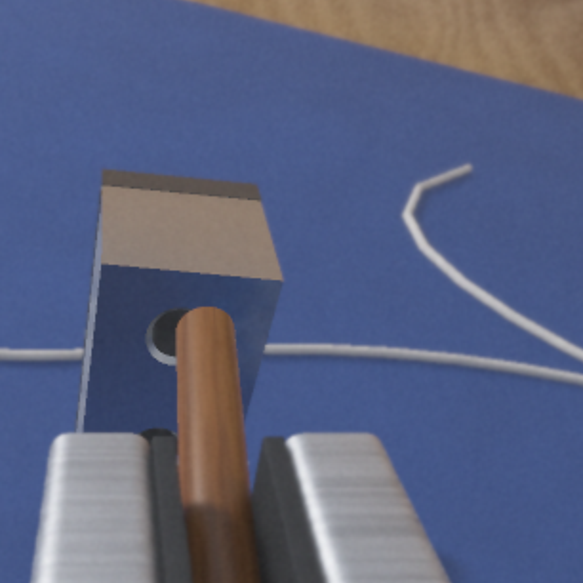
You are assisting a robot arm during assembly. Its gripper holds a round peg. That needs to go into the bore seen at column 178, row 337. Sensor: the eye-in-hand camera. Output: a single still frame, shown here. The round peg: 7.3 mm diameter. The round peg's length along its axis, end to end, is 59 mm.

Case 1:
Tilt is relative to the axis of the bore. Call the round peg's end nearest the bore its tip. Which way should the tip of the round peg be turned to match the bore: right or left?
Left
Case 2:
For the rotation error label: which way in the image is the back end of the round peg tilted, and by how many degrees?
Left, 2.6°
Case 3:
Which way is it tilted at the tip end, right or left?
right
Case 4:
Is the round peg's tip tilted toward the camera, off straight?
Yes.
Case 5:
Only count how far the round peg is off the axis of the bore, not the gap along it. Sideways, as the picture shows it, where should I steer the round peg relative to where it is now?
Further left
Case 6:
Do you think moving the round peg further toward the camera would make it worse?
Yes
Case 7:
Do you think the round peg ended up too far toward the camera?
Yes
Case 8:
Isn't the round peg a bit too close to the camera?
Yes
